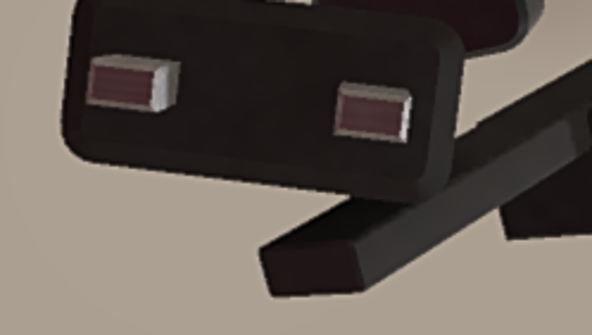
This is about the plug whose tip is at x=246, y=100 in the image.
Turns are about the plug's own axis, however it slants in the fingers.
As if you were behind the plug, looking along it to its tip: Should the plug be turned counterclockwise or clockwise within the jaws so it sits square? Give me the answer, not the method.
Clockwise
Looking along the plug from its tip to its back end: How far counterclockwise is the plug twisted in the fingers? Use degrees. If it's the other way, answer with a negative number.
-22
